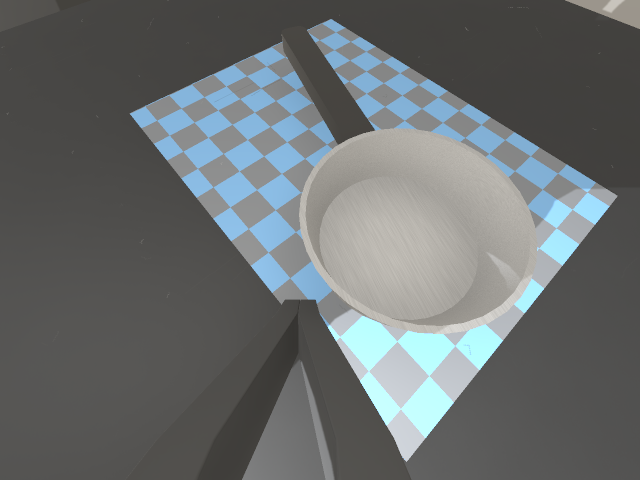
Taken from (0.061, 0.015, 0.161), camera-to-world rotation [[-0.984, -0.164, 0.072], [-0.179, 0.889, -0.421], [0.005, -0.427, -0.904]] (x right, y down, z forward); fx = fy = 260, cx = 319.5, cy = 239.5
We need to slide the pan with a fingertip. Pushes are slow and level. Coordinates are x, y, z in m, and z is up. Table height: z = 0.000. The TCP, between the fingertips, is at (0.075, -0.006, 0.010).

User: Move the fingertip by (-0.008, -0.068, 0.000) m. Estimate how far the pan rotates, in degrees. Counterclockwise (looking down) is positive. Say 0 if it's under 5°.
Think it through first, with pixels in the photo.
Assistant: The push goes from (300, 317) to (334, 216).
In the photo, it goes mostly up.
The center of mass is at (391, 214). Projected to the push's height, it's at (390, 218).
The push's line passes left of the center of mass.
Pushing up, left of the center of mass, turns it clockwise.
Answer: -21

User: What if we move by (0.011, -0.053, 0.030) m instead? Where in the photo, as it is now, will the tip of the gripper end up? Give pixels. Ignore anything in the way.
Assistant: (297, 206)
